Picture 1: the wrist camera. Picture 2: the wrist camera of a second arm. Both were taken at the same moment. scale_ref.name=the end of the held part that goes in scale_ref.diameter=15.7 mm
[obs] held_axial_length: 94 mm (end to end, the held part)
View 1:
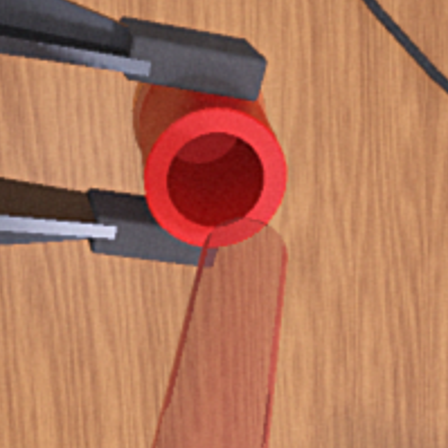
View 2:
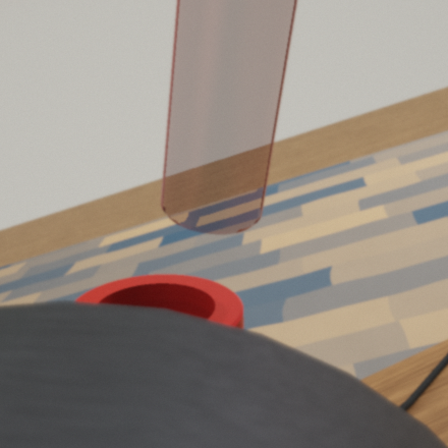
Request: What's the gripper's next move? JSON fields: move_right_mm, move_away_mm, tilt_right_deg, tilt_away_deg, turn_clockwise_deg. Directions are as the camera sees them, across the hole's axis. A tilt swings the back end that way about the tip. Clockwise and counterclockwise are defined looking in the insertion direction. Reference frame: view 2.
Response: {"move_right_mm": -9.1, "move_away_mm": -5.9, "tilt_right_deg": -7, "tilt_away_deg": 10, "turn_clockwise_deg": 0}
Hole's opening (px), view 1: x=215, y=180
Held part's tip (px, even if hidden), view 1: x=244, y=255
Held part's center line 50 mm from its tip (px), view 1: x=216, y=415
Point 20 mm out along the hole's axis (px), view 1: x=225, y=217
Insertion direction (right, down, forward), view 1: [-0.02, -0.50, 0.86]
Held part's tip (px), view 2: x=210, y=212
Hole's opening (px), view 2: x=154, y=307
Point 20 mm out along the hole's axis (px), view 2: x=147, y=178
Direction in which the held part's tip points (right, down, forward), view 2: [-0.12, 0.87, 0.48]
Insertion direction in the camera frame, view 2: [0.02, 0.94, 0.34]
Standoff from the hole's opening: 12.8 mm
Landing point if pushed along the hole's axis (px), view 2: x=212, y=288
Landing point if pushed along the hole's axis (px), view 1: x=237, y=230

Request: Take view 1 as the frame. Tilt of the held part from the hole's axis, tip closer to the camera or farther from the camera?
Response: Closer

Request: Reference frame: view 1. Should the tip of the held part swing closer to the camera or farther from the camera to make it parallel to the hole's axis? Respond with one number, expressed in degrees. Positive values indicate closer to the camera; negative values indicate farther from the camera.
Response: -2
